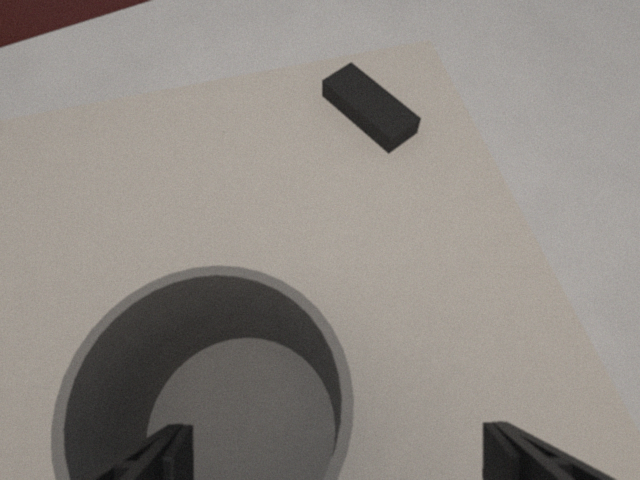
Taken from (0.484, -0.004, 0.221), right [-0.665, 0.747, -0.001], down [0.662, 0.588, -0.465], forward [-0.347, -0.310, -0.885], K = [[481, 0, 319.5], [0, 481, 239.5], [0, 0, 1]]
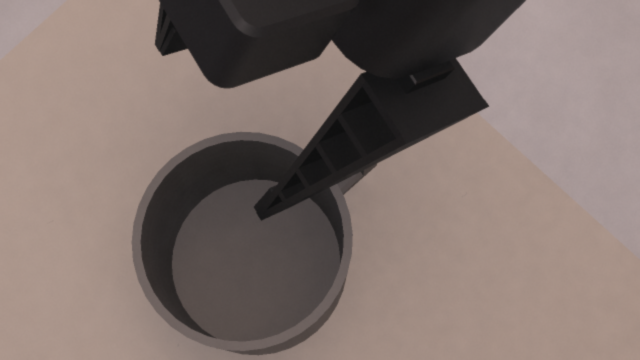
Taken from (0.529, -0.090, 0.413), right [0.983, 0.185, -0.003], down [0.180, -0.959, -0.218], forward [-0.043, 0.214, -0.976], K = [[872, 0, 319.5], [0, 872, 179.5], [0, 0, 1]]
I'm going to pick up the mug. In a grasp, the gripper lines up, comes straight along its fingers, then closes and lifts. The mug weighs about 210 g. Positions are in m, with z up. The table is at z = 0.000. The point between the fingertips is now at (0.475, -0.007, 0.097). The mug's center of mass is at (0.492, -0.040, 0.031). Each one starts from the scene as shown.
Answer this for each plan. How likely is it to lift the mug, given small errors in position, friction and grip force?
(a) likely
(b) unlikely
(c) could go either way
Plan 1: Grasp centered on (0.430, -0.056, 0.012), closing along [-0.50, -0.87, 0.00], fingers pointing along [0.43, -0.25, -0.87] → b
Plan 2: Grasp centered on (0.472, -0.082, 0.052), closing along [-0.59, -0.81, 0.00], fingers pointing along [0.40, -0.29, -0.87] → a
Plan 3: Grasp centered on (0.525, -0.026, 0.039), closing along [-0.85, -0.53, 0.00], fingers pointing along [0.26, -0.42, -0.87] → a
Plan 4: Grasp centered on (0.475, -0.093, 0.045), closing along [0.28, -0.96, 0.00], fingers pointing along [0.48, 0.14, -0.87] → b
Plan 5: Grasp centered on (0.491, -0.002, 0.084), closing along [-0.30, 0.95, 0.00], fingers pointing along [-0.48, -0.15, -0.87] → b
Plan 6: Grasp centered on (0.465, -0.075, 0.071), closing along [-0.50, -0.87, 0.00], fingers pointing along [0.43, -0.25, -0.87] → a
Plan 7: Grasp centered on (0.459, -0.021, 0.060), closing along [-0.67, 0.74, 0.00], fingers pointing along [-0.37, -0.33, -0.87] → a
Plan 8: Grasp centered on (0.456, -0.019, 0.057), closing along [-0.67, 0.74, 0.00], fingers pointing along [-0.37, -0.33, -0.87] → a
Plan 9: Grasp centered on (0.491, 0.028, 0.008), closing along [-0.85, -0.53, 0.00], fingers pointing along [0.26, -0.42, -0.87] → b
